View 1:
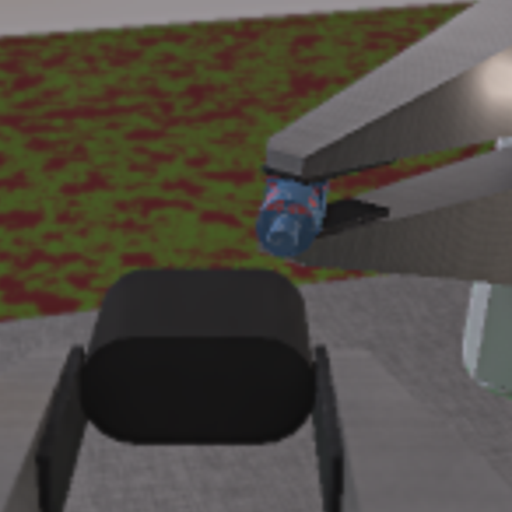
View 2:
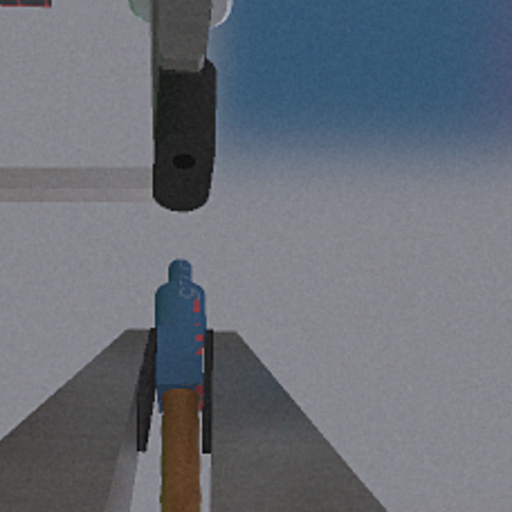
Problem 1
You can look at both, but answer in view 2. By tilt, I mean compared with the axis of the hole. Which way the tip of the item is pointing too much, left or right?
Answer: It points too much to the left.
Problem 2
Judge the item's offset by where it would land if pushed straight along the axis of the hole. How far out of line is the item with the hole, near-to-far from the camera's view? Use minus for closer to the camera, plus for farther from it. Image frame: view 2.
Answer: -5 mm
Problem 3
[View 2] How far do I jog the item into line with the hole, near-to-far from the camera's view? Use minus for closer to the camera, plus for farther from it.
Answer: +5 mm
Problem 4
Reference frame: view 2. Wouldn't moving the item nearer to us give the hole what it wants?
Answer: No
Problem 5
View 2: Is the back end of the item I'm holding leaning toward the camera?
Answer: Yes.
